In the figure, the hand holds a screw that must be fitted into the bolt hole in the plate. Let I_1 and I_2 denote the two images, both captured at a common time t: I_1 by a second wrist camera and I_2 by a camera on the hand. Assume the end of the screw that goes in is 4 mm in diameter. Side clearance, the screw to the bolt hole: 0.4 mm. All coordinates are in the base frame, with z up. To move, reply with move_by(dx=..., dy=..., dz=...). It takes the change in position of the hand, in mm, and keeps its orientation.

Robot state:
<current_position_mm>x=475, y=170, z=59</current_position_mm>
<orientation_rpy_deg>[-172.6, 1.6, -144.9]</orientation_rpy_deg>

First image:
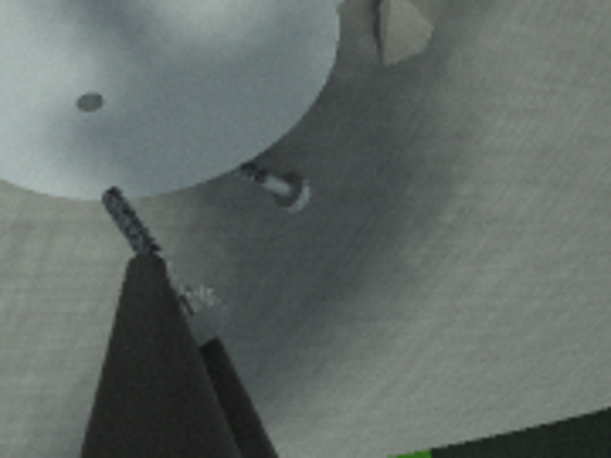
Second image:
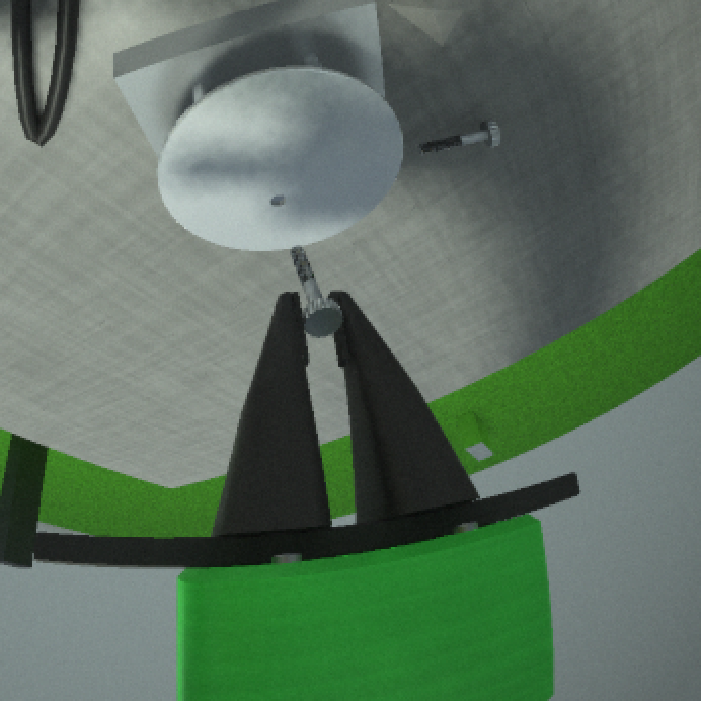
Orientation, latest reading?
[-172.6, 1.6, -144.9]
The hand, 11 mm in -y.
move_by(dx=0, dy=-11, dz=0)
